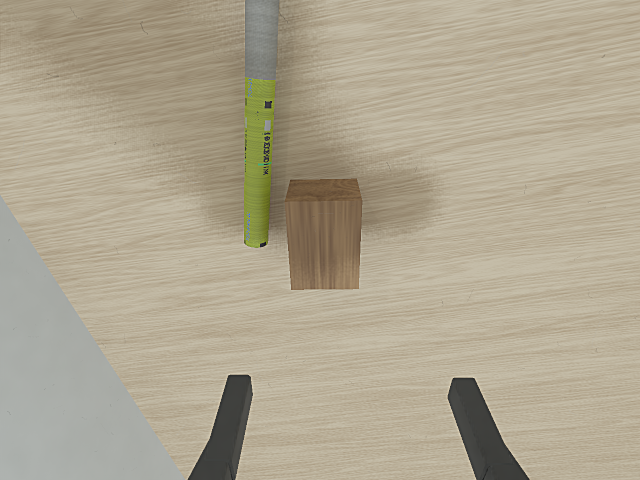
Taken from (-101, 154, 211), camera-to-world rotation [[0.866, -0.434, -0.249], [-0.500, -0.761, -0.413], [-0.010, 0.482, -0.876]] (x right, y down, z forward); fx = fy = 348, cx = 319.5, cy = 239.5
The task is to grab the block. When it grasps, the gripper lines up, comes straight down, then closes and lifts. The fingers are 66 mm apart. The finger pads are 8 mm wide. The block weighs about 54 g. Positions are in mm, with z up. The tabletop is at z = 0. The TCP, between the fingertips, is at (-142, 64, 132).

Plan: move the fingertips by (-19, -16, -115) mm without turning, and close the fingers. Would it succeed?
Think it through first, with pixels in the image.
Open fingertips: (274, 260) and (374, 261)
Their height above the table: 17 mm
Way in: clear.
The fingers overlap it by 19 mm from their tips.
Width at the pads: 41 mm
Once gripped, the pads press on it head-on.
Weight: about 54 g
Center of mass: (324, 233), 21 mm horizontally from the middle of where it's gripped
The pads can hold that.
Answer: Yes.

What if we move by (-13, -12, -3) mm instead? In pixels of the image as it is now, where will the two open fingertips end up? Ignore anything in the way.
(244, 408) and (423, 411)

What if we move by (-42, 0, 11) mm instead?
(144, 454) and (340, 457)
